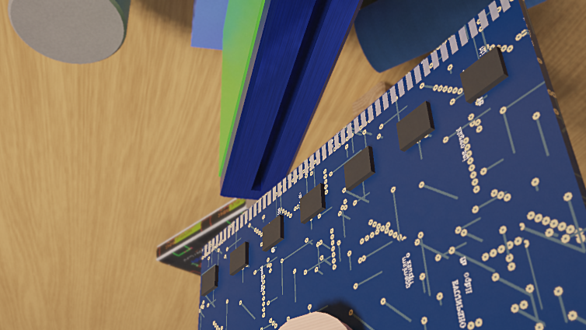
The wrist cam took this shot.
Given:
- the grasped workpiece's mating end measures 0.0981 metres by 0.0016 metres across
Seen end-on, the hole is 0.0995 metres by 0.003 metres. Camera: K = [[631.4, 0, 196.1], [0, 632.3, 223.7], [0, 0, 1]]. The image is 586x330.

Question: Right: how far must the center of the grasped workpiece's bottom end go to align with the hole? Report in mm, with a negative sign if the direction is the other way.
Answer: -3.2

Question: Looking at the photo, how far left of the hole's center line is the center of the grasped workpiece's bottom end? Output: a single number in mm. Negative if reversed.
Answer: -3.2

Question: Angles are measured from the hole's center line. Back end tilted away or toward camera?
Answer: toward

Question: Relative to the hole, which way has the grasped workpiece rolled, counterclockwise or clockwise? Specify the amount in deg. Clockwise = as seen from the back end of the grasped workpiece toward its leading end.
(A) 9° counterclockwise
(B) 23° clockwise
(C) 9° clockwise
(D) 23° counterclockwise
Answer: B

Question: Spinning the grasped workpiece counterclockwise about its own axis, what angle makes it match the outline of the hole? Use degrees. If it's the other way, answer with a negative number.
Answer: 23

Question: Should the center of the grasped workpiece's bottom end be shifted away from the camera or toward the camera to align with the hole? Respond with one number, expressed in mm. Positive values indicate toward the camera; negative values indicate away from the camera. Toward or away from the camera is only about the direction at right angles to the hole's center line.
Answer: 6.3
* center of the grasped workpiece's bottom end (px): (317, 152)
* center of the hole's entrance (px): (298, 72)
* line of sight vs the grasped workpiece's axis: 52°
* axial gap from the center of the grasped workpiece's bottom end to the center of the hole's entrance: 17.2 mm
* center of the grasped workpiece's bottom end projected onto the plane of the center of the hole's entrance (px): (313, 90)
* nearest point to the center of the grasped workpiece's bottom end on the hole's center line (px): (300, 136)
